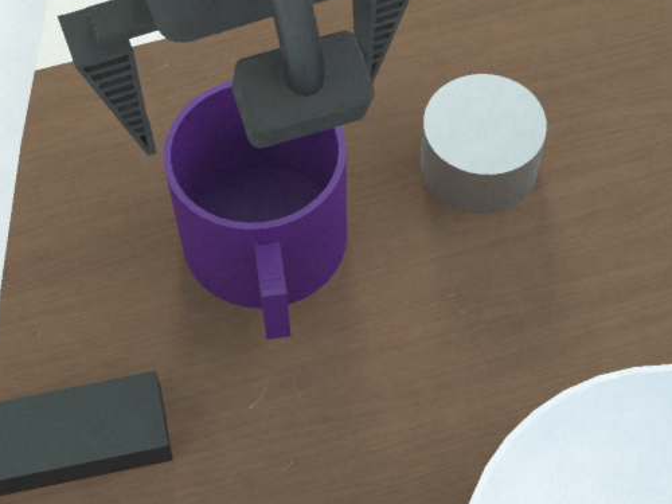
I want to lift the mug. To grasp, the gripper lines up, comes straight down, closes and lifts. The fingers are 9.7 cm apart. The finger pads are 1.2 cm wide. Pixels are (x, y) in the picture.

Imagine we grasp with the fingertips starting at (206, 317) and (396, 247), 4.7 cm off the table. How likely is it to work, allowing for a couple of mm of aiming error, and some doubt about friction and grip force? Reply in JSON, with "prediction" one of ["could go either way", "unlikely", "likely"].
{"prediction": "likely"}
